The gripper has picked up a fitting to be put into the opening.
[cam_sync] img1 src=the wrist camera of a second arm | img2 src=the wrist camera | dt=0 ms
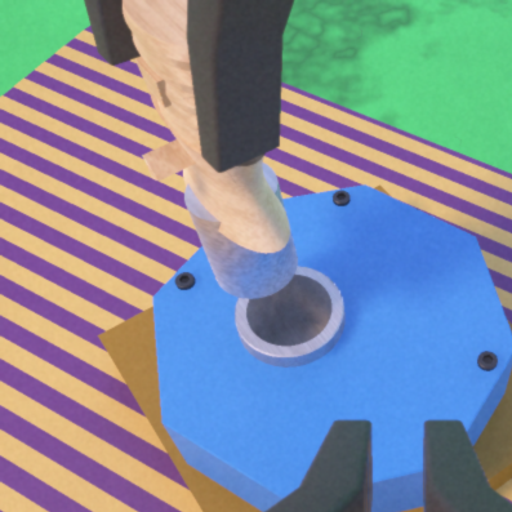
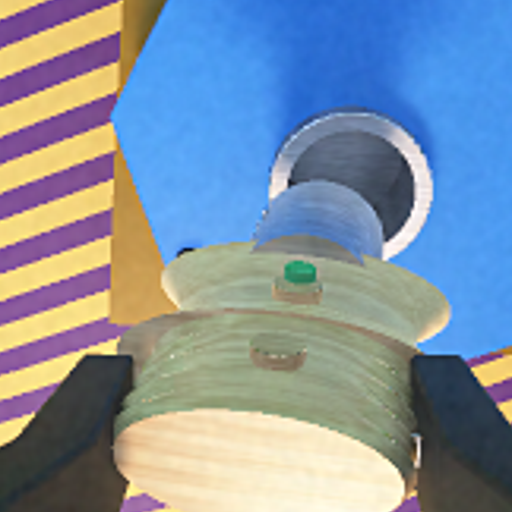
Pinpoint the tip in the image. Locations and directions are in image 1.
(257, 268)

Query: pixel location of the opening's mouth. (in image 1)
(289, 309)

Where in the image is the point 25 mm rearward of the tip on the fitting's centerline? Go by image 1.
(234, 199)

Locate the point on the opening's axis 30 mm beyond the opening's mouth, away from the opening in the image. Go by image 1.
(275, 243)

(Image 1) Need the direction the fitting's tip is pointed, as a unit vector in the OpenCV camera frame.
[0.06, 0.62, 0.78]

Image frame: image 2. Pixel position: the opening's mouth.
(351, 193)

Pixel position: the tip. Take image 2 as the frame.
(320, 240)

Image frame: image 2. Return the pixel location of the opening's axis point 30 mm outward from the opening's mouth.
(362, 248)

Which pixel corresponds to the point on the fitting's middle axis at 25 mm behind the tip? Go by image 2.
(305, 296)

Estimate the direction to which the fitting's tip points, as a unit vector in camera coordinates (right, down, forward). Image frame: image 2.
[0.12, -0.29, 0.95]

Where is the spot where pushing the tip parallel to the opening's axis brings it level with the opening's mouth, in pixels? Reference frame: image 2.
(317, 211)

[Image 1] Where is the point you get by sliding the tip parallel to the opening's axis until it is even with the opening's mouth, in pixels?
(266, 301)

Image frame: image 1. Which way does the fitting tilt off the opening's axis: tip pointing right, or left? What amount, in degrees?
3° right

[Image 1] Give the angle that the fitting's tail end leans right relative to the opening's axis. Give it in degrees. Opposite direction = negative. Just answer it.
-3

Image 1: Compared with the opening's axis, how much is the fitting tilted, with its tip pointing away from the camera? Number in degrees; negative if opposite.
-6

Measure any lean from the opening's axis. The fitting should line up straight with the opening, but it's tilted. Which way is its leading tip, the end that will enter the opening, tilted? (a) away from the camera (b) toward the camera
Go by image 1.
b

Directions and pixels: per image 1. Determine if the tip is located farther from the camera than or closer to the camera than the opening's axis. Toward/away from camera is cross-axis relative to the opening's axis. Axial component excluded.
Farther

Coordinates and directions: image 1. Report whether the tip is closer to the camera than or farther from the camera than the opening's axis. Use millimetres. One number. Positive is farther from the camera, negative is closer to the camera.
+4.1

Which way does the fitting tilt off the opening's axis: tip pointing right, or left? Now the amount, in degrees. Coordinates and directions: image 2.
7° right

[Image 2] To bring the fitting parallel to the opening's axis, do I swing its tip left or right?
Left
